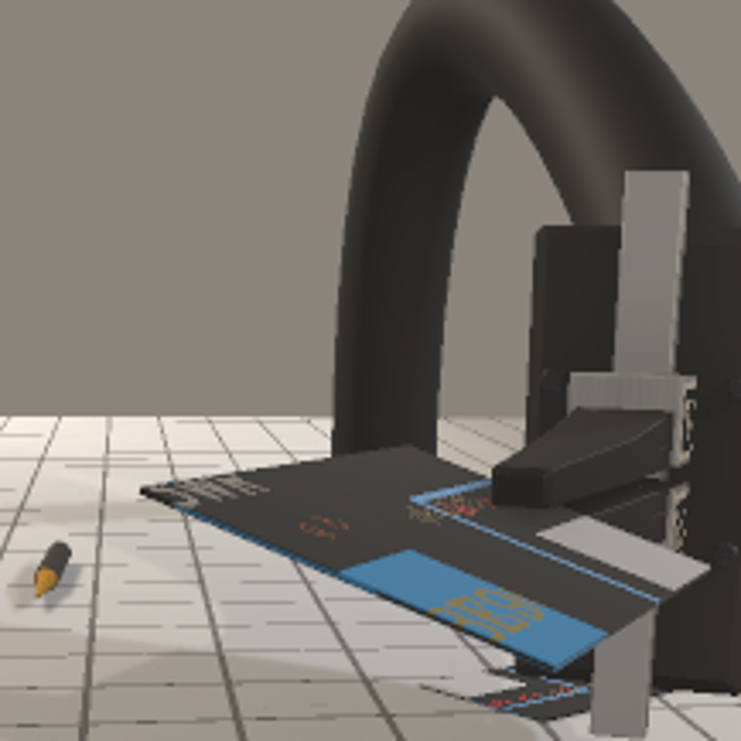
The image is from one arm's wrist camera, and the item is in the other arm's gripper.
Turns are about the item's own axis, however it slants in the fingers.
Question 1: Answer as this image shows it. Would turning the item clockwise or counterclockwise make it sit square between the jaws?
Counterclockwise
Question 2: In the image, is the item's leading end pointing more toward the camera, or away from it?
Toward
